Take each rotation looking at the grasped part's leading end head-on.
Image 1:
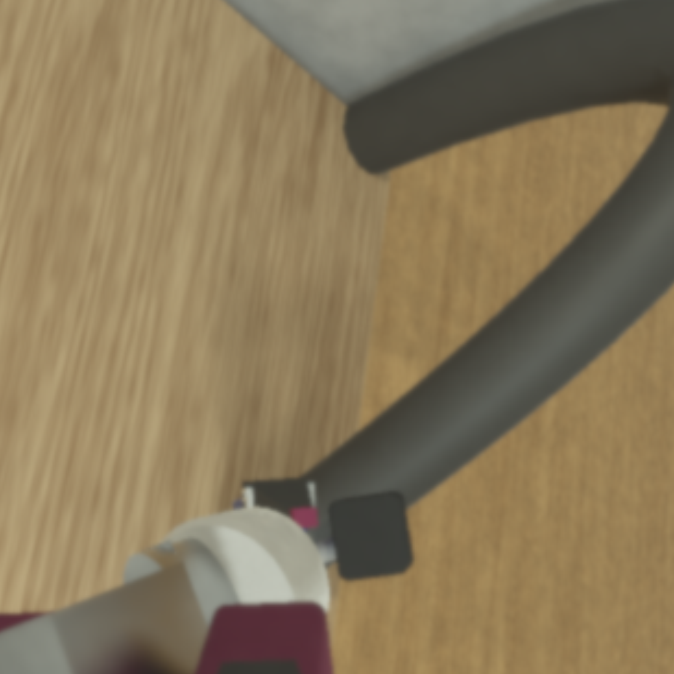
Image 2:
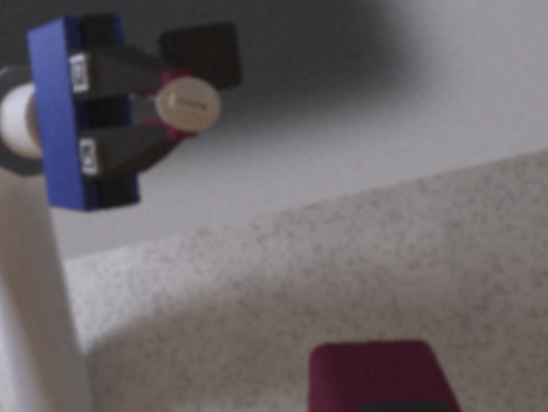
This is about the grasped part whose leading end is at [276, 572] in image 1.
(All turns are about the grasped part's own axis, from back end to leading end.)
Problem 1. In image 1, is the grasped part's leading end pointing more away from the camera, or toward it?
Away
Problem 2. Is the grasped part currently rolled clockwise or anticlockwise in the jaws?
Clockwise
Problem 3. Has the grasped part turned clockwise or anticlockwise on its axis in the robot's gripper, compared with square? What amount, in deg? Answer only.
18.5° clockwise
